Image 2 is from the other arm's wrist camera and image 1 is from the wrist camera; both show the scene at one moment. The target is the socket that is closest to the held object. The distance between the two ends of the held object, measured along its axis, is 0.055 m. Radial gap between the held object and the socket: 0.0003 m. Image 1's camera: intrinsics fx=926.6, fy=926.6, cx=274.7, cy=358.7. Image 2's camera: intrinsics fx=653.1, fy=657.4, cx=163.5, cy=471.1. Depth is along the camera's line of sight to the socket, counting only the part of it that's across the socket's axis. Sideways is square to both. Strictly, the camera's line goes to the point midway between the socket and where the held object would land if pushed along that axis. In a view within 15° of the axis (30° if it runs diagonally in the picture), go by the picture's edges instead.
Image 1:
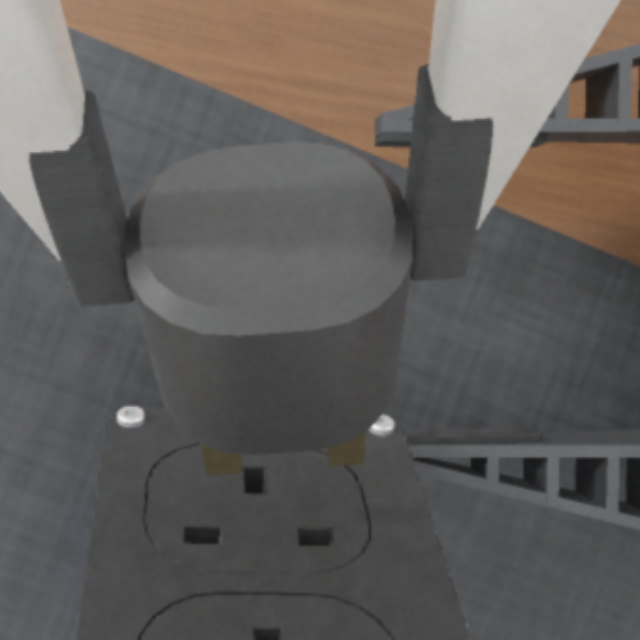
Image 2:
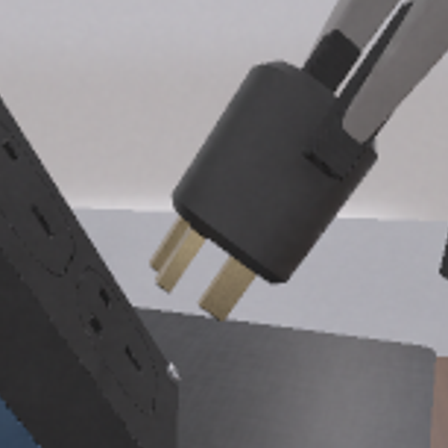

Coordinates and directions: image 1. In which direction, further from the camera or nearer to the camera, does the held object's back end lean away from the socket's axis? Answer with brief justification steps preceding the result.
If it were straight, the held object would be seen about 55° from end-on
It's seen about 30° from end-on
Its back end leans 55 - 30 = 25° nearer to the camera, so its tip points further from the camera
So: Nearer
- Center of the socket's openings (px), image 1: [257, 502]
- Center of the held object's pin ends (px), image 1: [281, 416]
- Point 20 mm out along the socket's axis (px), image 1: [265, 422]
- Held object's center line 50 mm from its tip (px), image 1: [268, 241]
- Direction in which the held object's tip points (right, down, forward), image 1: [0.04, 0.55, 0.83]
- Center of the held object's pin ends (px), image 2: [187, 297]
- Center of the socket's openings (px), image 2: [120, 339]
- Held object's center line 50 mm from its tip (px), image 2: [307, 122]
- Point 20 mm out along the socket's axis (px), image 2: [181, 304]
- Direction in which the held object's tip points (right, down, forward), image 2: [-0.57, 0.75, 0.34]
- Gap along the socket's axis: 22.8 mm
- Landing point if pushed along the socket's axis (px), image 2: [115, 338]
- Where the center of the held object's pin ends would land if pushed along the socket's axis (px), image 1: [270, 508]
